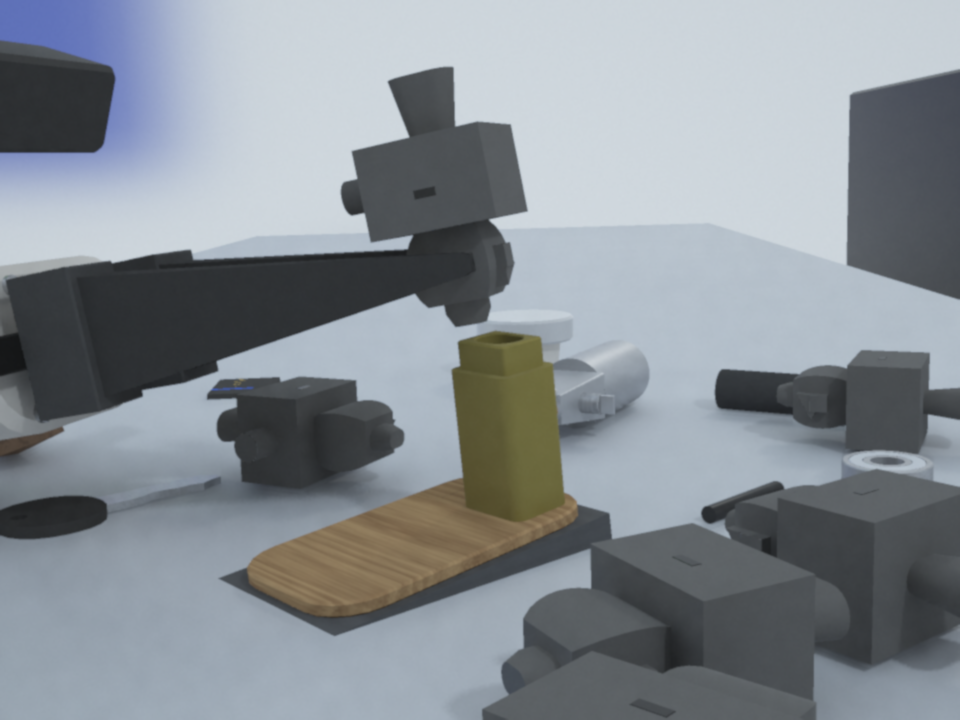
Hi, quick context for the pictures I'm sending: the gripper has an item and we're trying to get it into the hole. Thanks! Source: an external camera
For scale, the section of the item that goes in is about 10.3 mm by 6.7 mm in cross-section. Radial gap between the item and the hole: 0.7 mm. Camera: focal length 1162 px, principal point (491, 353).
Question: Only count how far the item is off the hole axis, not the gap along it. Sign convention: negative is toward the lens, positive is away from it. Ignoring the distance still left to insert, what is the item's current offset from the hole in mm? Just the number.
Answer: 2
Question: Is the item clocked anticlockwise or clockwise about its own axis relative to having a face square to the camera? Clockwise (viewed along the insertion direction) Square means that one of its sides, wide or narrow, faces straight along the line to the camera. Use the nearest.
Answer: Clockwise
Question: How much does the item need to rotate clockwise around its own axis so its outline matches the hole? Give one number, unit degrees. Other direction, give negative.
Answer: 31.4
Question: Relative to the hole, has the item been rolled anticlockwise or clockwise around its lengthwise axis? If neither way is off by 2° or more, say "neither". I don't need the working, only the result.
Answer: Anticlockwise
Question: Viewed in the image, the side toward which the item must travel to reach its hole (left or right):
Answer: Right
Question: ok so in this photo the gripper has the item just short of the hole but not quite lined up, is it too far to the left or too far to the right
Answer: too far to the left
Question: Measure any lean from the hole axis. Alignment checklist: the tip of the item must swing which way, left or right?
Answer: left
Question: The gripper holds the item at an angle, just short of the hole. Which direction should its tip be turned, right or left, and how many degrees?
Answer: Left, 5.7 degrees
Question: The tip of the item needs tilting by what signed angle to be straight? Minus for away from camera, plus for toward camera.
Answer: -6.6°
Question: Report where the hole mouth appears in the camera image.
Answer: (498, 338)
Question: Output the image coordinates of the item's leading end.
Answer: (471, 324)
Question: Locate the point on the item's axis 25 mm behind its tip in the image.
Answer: (448, 211)
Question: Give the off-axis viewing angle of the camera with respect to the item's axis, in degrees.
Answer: 85.6°
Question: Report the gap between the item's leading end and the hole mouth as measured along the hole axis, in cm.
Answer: 0.3 cm
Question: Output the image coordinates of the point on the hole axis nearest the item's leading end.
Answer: (497, 323)
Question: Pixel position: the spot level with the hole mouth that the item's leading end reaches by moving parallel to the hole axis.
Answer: (472, 338)
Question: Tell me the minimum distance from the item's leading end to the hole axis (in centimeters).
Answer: 0.6 cm
